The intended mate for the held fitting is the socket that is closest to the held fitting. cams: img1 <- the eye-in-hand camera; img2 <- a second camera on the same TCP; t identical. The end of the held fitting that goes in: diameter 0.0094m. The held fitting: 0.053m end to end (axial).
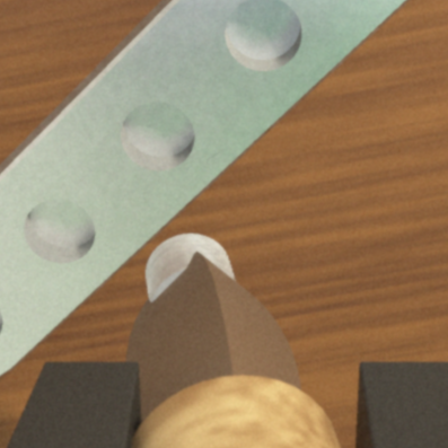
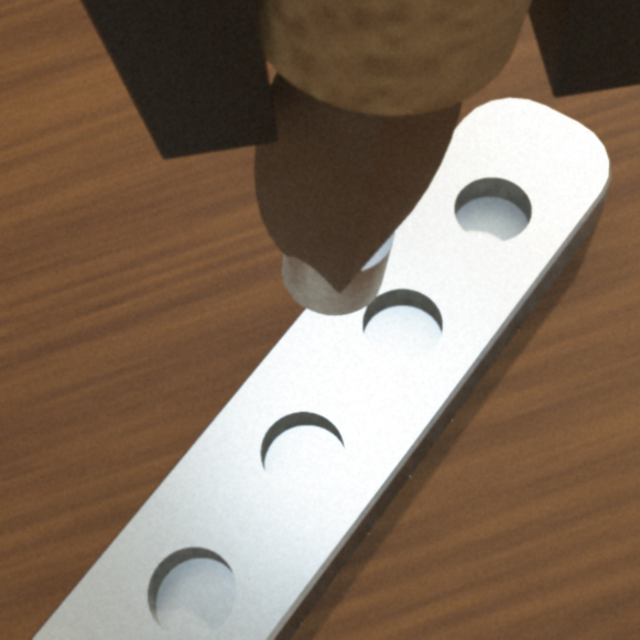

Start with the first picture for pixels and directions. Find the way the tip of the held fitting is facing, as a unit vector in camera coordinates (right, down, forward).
[-0.15, -0.40, 0.90]
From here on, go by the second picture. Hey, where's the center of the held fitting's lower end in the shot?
[332, 273]
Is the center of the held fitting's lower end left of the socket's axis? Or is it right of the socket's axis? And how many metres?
Right, 0.0065 m
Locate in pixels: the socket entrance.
[302, 451]
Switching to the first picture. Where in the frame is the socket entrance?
[157, 136]
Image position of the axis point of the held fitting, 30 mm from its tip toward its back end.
[224, 430]
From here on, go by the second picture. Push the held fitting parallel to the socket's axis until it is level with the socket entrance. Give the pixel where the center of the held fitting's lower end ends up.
[352, 437]
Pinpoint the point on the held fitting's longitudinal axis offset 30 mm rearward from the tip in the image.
[372, 59]
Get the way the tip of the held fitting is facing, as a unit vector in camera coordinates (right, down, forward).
[-0.04, 0.51, 0.86]
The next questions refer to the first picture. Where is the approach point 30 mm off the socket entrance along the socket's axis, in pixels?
[139, 226]
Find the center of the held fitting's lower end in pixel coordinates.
[187, 270]
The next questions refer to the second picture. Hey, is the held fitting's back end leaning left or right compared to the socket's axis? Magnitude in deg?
Right, 9°
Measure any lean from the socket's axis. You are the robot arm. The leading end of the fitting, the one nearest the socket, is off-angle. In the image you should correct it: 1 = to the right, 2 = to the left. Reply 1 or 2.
1
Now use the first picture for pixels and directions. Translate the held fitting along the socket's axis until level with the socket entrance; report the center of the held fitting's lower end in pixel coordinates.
[202, 131]
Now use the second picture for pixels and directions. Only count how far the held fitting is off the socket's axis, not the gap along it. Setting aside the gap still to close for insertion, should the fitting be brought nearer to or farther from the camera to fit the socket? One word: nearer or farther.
nearer
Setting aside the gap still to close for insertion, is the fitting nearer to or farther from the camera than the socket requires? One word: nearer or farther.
farther
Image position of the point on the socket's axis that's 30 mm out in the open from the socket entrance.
[278, 350]
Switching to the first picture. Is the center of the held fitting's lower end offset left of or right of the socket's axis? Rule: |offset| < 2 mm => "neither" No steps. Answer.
Right
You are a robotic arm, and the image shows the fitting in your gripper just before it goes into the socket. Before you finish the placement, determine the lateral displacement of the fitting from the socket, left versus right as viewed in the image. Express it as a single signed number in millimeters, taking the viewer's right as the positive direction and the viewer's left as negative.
+6.3 mm
